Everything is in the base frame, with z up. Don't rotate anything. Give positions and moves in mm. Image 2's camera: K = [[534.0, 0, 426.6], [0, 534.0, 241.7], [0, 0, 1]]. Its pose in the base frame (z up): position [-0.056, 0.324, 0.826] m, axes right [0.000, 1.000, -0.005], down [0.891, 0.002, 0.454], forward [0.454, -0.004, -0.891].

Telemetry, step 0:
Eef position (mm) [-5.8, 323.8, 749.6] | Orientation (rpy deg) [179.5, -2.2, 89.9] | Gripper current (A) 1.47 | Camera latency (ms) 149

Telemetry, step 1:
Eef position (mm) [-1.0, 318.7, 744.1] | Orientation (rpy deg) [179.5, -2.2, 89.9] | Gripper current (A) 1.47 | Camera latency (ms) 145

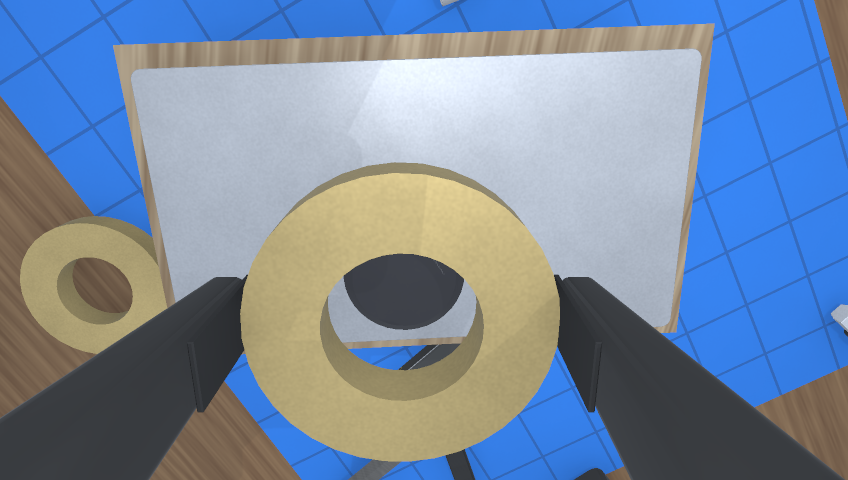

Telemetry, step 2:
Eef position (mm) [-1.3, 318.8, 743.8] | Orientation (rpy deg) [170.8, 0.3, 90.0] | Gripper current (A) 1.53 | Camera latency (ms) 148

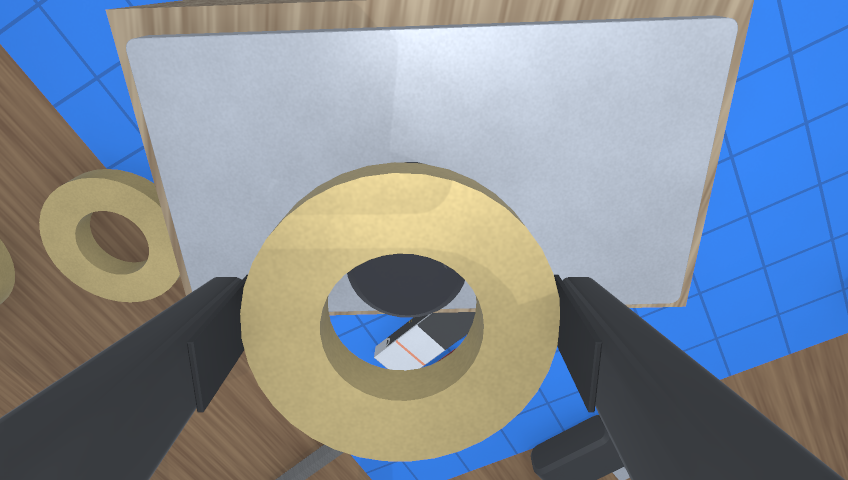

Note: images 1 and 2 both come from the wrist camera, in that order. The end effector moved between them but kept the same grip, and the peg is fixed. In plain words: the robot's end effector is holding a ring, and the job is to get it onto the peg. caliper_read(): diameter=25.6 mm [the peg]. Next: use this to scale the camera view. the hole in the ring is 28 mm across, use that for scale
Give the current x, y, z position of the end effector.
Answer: [-1.3, 318.8, 743.8]

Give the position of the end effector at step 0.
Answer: [-5.8, 323.8, 749.6]
